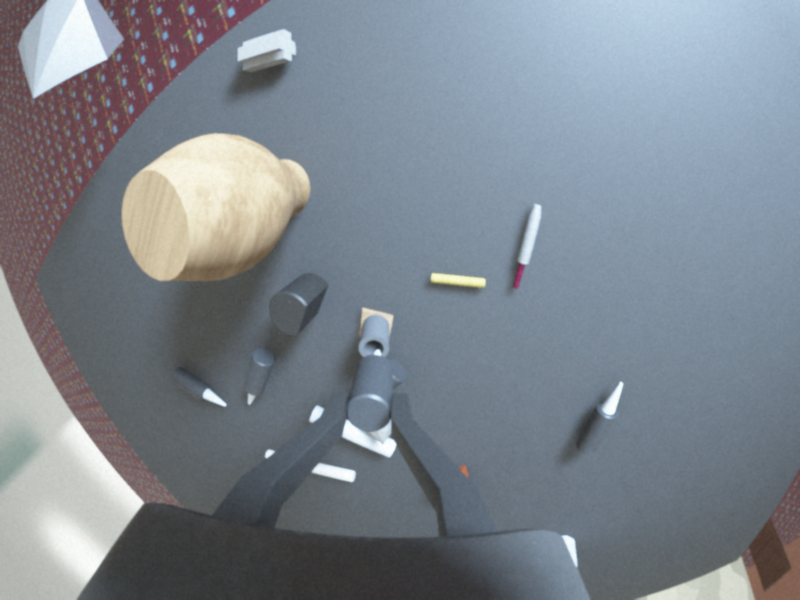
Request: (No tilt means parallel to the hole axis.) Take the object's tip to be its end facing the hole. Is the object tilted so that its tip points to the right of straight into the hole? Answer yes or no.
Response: yes
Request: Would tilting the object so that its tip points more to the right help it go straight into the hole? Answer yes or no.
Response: no
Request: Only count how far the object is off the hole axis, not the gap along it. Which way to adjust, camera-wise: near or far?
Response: Far.
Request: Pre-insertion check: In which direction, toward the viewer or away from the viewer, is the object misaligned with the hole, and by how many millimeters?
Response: Toward the viewer, 4.3 mm
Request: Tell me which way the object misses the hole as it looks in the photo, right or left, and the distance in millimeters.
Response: Right, 2.7 millimeters
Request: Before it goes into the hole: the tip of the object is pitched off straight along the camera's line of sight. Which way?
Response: Away from the lens
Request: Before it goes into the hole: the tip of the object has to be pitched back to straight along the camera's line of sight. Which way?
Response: Toward the lens
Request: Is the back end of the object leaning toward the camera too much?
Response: Yes
